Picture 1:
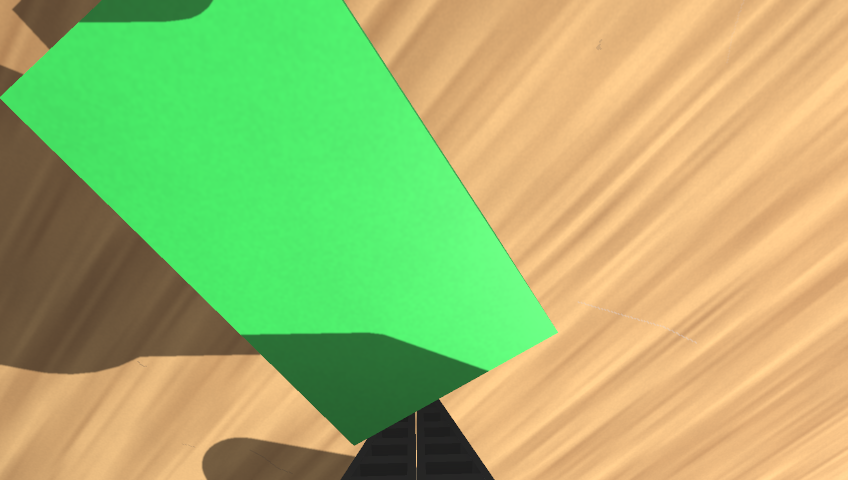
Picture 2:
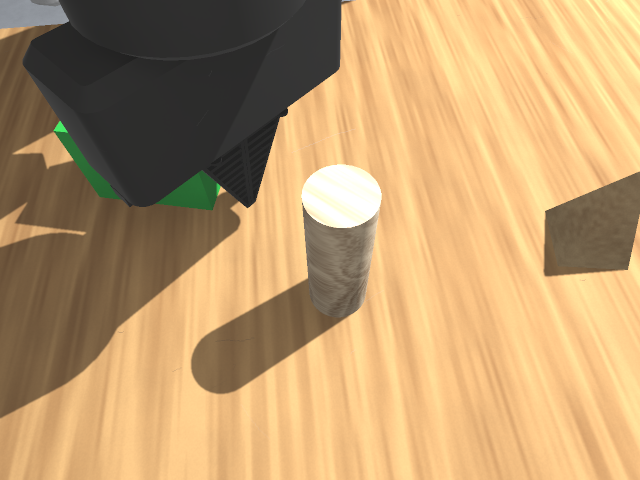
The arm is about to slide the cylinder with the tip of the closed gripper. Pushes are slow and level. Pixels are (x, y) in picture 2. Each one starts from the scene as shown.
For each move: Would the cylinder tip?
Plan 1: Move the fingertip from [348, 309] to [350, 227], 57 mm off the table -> Yes.
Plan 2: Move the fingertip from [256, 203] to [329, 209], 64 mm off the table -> Yes.
